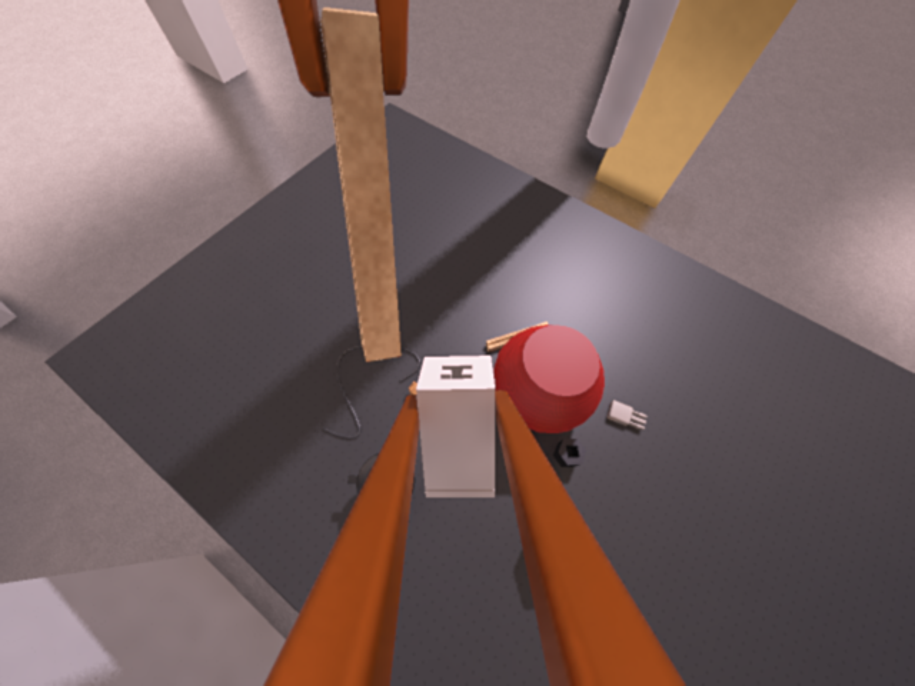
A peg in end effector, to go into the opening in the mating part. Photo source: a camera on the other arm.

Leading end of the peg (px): (381, 350)
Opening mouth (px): (456, 371)
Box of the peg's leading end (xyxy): [363, 341, 399, 360]
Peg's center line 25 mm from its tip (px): (373, 278)
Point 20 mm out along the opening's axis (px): (454, 317)
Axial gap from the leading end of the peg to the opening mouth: 11.8 mm
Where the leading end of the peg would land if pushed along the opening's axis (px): (385, 383)
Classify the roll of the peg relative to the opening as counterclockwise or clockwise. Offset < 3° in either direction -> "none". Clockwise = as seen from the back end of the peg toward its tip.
Counterclockwise
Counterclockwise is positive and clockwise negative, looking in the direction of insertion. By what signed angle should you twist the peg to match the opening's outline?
-20.9°
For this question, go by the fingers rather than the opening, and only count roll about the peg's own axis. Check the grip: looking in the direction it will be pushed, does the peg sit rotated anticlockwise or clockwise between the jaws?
It sits rotated anticlockwise between the jaws.
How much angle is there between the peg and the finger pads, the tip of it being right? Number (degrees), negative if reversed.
-2.6
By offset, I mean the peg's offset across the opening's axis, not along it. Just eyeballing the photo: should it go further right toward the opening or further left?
It should go further right.
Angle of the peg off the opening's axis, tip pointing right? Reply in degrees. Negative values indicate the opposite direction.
-2.3
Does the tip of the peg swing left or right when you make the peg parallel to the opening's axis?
Right
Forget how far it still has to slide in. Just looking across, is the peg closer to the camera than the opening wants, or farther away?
closer
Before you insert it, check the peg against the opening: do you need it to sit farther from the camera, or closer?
Farther
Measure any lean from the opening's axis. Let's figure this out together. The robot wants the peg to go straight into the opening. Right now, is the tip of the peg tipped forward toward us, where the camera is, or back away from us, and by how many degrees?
Back away from us, 9.4 degrees.
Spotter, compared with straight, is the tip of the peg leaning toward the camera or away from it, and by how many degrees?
Away from the camera, 9.4°
